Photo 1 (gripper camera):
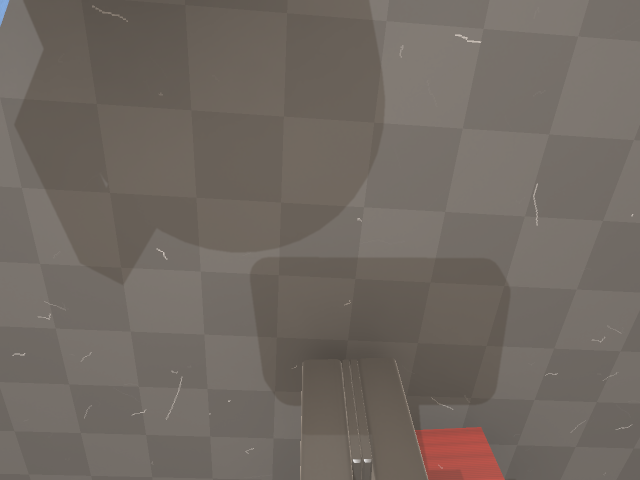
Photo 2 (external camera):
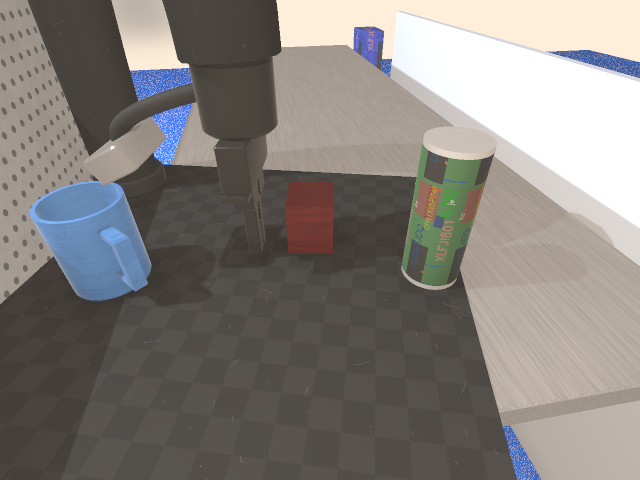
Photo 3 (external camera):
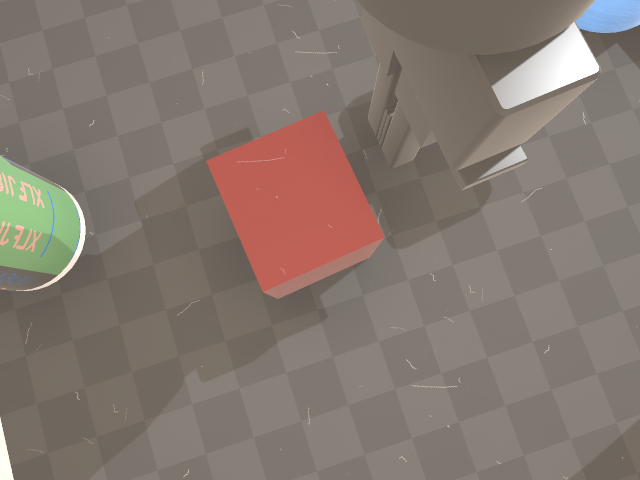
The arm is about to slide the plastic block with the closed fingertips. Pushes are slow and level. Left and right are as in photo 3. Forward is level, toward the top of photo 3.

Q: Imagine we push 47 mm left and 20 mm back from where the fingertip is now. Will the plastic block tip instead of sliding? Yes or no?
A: No
